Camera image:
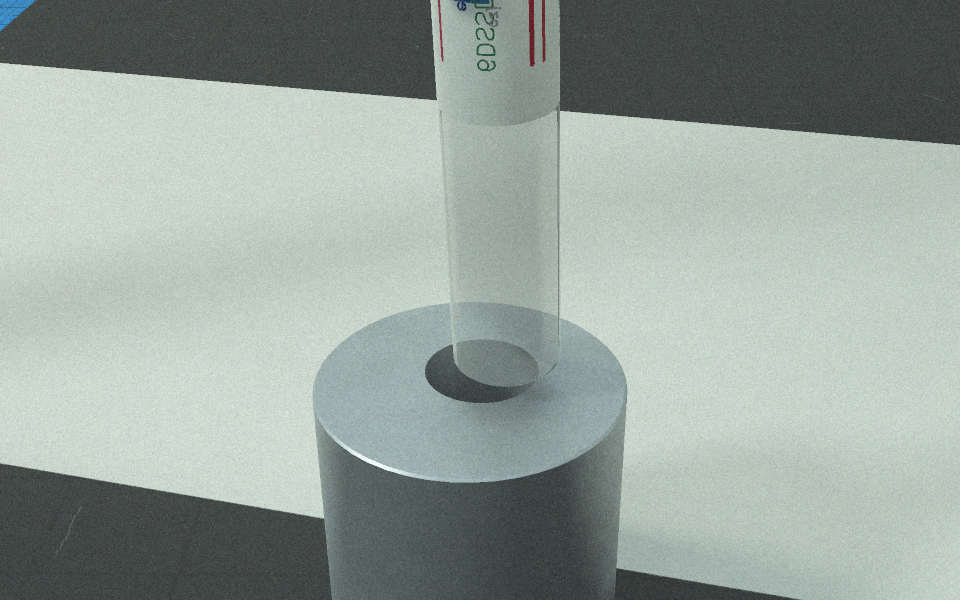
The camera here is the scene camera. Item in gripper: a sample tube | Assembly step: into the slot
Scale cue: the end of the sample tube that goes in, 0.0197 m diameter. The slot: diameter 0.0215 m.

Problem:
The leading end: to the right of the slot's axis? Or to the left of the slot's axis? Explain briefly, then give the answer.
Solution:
Leading end at [507, 357], slot at [481, 369]
Gap along the axis ≈ 4.5 mm
Pushed straight in, it lands at [507, 377]
Its miss has a component of 25.2 px to the right
Scale that way ≈ 5.34 px/mm
Offset = 25.2 / 5.34 = 4.7 mm
Final answer: right

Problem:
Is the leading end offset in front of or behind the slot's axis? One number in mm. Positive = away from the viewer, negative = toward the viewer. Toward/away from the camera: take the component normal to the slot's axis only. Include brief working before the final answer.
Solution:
Leading end at [507, 357], slot at [481, 369]
Gap along the axis ≈ 4.5 mm
Pushed straight in, it lands at [507, 377]
Its miss has a component of 7.8 px toward the viewer
Scale that way ≈ 3.0 px/mm
Offset = 7.8 / 3.0 = 2.6 mm
Final answer: -2.6

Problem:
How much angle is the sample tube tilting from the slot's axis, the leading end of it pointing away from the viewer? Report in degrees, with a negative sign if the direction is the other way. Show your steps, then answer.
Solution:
Leading end at [507, 357]
50 mm back along its center line: [498, 107]
If it were straight, that would be at [507, 101]
The difference has a component of 5.6 px toward the viewer
At about 2.27 px/mm, that's 5.6 / 2.27 = 2.5 mm
Its tail end leans asin(2.5 / 50) = 3° that way, so its leading end points away from the viewer
Final answer: 3
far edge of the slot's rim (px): [482, 339]
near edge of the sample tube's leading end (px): [507, 386]
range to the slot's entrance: 22.8 cm
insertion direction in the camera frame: [0.01, 0.86, 0.51]
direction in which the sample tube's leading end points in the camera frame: [0.04, 0.84, 0.55]
